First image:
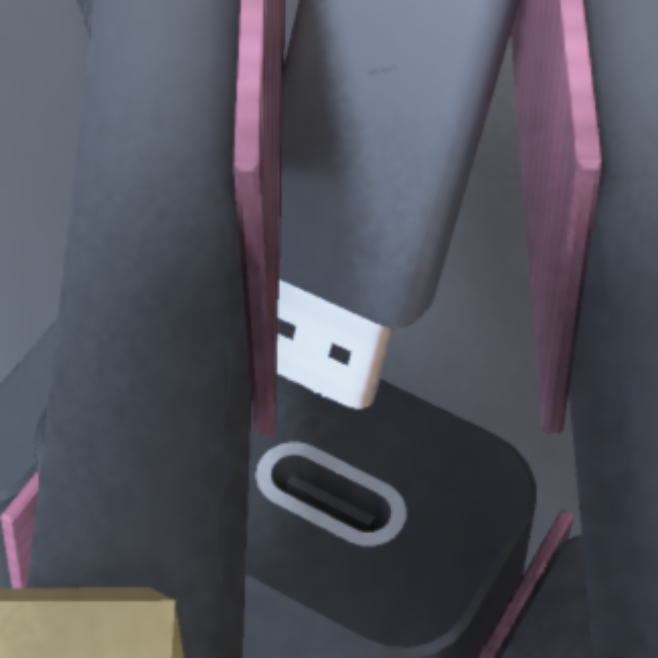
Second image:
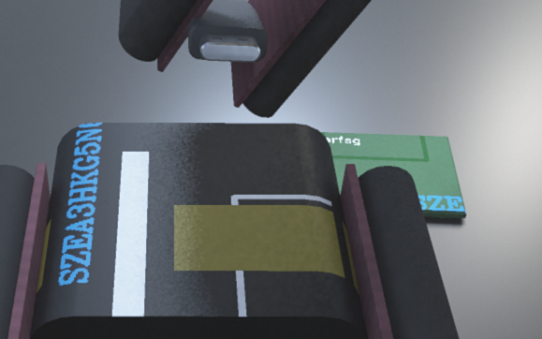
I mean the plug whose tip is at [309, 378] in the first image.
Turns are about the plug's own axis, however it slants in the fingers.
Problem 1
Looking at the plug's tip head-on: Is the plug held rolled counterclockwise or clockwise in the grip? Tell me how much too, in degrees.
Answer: 25° counterclockwise

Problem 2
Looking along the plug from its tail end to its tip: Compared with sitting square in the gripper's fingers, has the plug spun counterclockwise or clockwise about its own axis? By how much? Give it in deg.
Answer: 25° clockwise

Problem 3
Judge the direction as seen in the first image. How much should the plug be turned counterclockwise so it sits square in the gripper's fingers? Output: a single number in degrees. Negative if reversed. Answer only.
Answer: 25

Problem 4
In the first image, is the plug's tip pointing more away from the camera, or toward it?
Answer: Away
